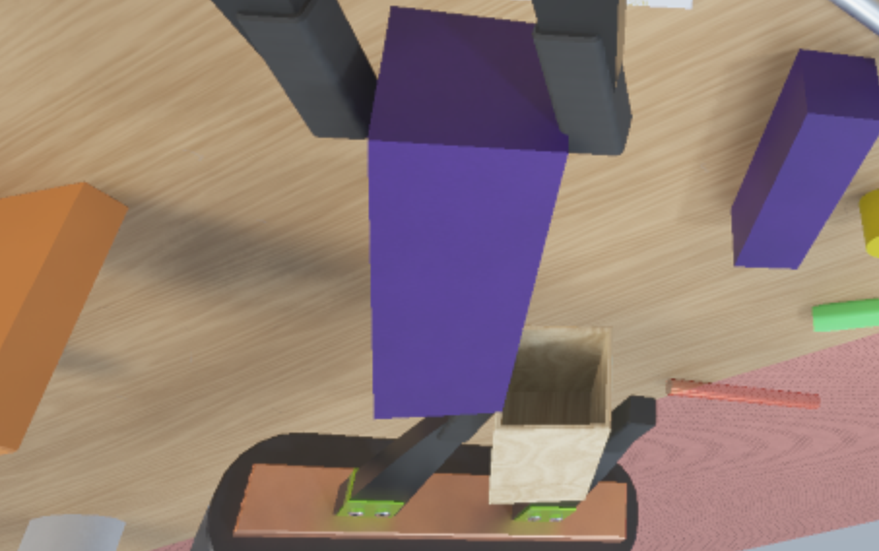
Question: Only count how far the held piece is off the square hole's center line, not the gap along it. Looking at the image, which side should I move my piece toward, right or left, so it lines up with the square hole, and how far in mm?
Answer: Right, 27.2 mm

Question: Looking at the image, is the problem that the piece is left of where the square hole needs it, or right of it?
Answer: It's left of it.

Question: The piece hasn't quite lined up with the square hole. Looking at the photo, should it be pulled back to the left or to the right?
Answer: It should be pulled back to the right.

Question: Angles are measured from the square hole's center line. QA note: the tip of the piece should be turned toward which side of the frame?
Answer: Right

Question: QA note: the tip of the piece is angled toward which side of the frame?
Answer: Left

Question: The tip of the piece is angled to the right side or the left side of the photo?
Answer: It is angled to the left side.

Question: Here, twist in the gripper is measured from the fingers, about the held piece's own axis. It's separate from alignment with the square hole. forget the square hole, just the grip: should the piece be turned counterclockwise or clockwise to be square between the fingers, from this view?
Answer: clockwise

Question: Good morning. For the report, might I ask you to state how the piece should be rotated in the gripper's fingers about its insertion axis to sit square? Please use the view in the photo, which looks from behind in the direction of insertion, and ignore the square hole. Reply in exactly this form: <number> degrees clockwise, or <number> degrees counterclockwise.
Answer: 14 degrees clockwise

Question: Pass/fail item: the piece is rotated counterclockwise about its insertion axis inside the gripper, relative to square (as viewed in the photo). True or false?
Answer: True

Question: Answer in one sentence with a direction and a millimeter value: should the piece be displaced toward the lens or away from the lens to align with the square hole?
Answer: It should be displaced 6.7 mm away from the lens.

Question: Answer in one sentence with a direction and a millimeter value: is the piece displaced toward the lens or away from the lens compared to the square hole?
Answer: It is displaced 6.7 mm toward the lens.

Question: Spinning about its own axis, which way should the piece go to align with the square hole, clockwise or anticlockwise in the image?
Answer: It should go clockwise.

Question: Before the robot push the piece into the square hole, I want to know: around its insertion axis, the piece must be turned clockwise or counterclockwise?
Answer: Clockwise
